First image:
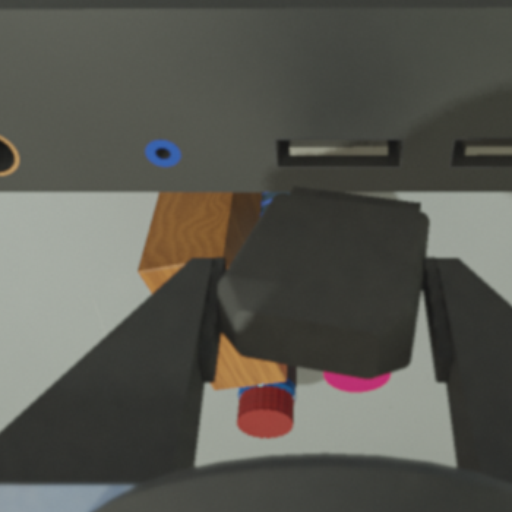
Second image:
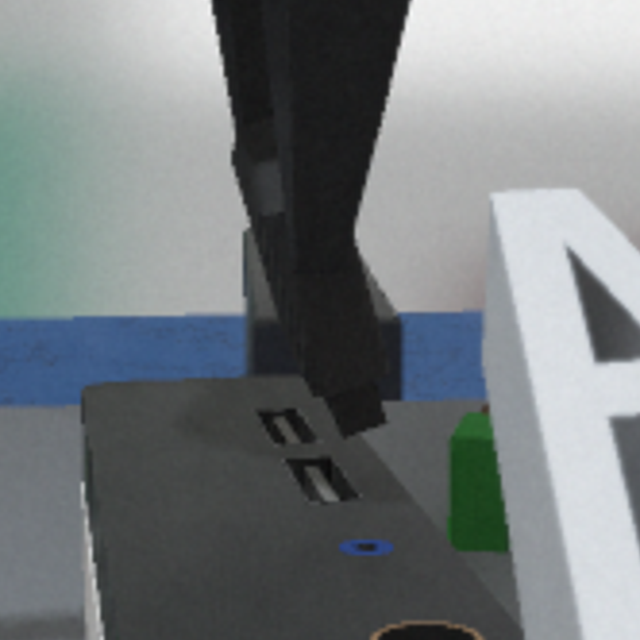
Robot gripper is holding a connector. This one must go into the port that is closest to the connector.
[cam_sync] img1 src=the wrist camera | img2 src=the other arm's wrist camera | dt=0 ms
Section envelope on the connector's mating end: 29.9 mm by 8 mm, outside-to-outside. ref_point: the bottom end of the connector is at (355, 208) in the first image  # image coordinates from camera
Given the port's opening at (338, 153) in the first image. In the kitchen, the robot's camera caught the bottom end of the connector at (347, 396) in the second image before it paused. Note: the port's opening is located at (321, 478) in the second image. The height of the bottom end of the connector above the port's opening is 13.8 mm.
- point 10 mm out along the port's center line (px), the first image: (339, 180)
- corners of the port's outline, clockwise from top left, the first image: (275, 139), (402, 139), (400, 166), (277, 166)
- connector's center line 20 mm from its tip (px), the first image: (339, 253)
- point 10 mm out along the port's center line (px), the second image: (320, 423)
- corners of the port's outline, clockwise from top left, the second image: (284, 459), (331, 457), (361, 499), (309, 502)
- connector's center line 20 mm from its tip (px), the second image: (318, 295)
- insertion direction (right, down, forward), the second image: [0.02, 0.98, 0.20]
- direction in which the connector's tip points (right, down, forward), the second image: [0.28, 0.86, 0.42]
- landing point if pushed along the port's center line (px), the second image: (347, 472)
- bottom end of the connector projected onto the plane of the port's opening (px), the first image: (353, 169)
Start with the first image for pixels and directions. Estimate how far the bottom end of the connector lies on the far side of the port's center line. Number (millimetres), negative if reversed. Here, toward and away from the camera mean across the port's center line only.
5.5
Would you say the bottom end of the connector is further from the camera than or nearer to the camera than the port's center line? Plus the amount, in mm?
5.5 mm further
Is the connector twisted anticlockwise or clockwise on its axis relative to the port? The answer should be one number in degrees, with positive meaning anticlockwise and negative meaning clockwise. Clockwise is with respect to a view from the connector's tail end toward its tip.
0
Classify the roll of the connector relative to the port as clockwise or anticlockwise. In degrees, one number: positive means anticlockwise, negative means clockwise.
0
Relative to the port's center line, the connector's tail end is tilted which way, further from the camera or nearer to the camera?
nearer
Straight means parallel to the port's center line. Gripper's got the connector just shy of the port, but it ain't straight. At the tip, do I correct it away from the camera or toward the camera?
Toward
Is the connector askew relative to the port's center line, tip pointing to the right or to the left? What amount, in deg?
12° right
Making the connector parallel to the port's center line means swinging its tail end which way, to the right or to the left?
right
